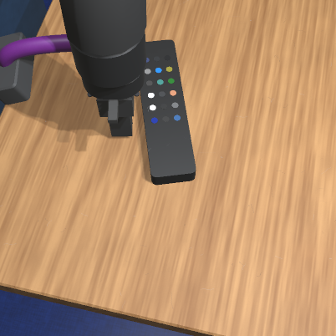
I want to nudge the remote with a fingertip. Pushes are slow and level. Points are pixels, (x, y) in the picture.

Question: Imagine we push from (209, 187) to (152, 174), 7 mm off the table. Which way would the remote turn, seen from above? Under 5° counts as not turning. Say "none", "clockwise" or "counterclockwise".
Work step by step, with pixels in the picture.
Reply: In the picture, it goes mostly left.
The center of mass is at (163, 108).
The push's line passes below the center of mass.
Pushing left, below the center of mass, turns it clockwise.
Answer: clockwise
